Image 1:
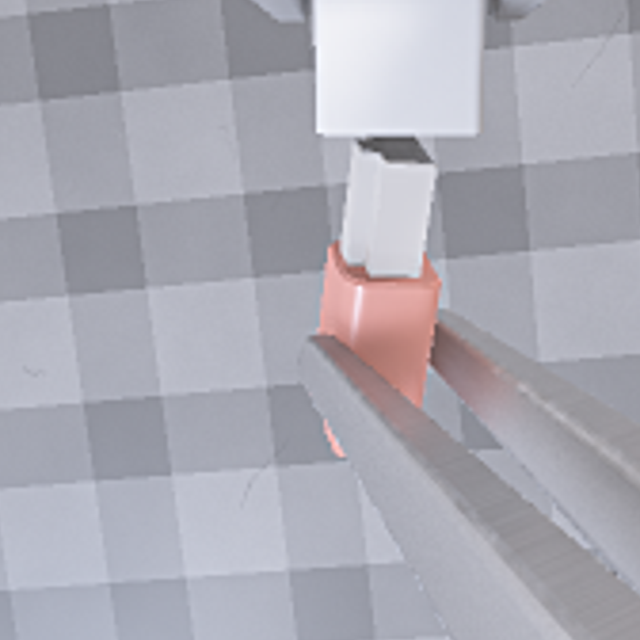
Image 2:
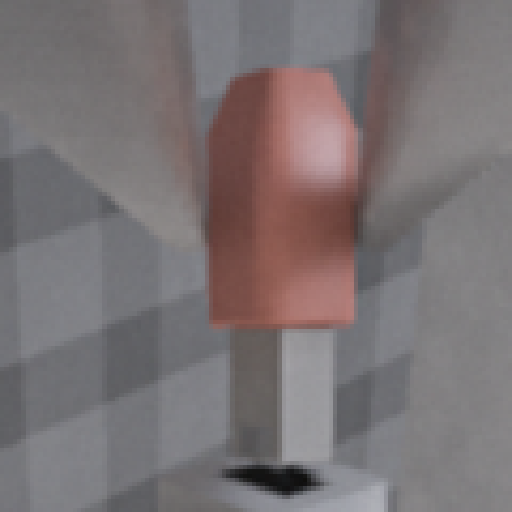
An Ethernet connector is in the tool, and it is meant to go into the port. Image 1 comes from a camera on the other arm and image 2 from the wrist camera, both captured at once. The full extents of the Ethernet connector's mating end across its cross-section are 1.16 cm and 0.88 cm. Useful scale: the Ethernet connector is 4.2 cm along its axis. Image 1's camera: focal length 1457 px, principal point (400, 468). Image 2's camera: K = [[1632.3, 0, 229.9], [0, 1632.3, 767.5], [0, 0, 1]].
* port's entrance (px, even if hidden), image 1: (400, 123)
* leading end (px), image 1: (400, 147)
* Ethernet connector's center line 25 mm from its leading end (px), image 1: (374, 331)
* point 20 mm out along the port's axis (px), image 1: (400, 281)
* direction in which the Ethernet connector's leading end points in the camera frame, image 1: [0.14, -0.87, -0.48]
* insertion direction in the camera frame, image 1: [0.00, -0.94, -0.34]
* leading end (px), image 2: (280, 459)
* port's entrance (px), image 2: (271, 479)
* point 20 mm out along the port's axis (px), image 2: (272, 307)
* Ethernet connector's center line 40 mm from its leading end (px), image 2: (279, 91)
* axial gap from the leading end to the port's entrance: 3 mm
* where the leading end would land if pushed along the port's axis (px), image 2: (280, 482)
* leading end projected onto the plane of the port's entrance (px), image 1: (400, 125)
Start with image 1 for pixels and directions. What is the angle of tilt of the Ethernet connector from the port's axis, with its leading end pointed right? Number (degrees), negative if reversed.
8
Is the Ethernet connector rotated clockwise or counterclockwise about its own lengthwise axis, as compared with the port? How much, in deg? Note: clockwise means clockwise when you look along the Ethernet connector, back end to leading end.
clockwise, 13°
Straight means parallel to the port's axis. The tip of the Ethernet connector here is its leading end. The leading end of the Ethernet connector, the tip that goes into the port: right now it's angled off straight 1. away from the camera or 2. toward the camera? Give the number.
2
